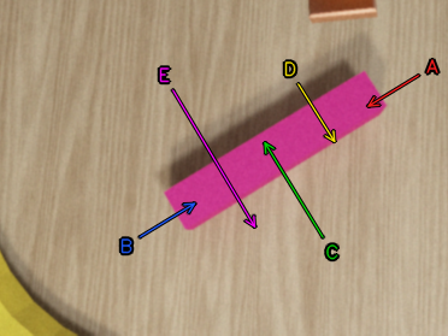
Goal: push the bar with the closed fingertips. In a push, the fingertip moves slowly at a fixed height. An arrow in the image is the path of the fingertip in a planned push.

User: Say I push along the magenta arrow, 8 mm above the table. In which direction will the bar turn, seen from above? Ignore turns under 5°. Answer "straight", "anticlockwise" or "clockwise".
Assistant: anticlockwise
